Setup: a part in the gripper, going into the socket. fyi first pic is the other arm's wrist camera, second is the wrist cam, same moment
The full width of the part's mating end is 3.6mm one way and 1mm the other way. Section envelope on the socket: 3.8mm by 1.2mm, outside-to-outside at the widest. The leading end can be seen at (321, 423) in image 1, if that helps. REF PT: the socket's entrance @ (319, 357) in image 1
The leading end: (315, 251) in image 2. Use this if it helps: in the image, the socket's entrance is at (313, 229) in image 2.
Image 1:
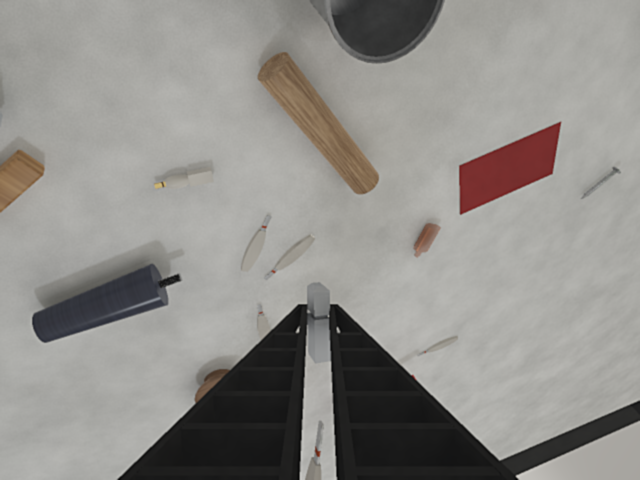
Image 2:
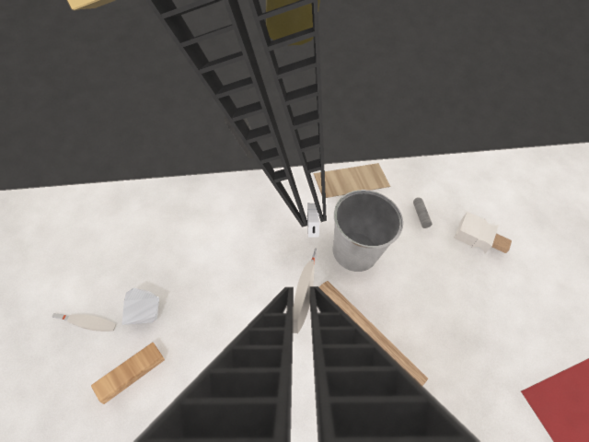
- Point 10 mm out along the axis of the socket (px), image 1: (319, 386)
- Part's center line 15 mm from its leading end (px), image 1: (315, 467)
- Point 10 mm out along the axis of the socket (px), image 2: (314, 240)
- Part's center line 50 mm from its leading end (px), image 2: (295, 325)
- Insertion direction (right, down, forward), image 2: [0.01, -0.43, 0.90]
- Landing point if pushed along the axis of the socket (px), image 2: (313, 227)
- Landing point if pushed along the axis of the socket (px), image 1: (320, 358)
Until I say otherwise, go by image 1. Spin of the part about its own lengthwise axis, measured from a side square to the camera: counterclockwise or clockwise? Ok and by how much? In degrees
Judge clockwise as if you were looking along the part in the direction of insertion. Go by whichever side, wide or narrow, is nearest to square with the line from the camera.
Unclear from this view: probably between 34.0° clockwise and 9.0° counterclockwise. A closer look or another angle would help.
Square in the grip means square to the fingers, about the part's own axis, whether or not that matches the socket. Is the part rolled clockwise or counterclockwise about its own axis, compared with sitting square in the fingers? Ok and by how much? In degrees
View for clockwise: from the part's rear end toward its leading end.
Hard to tell from this view: probably between 18.0° clockwise and 17.0° counterclockwise. I'd look again from closer, or from another side.
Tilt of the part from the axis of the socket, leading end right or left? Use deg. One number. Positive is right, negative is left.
8.4
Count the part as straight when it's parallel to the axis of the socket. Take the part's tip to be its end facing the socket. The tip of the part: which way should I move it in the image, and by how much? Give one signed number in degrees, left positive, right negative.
8.4°
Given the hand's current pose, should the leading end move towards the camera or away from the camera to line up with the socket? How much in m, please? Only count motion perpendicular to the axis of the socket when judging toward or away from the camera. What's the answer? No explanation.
Away, 0.001 m
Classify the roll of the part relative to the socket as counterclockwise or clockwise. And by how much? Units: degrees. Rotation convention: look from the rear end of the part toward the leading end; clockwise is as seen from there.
Hard to tell from this view: somewhere between 6.0° clockwise and 29.0° counterclockwise. A closer look or another angle would help.
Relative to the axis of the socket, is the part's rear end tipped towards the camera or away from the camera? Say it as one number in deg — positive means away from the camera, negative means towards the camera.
-5.8
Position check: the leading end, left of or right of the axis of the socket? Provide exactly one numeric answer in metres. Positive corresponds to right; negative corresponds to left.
0.000
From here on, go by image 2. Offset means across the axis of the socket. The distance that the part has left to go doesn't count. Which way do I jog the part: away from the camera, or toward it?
away
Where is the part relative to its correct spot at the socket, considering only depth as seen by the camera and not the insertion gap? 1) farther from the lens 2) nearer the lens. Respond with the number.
2
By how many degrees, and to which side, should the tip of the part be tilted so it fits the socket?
9.4° to the left
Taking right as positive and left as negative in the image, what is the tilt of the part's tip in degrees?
9.4°
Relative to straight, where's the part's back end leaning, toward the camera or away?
It's leaning toward the camera.
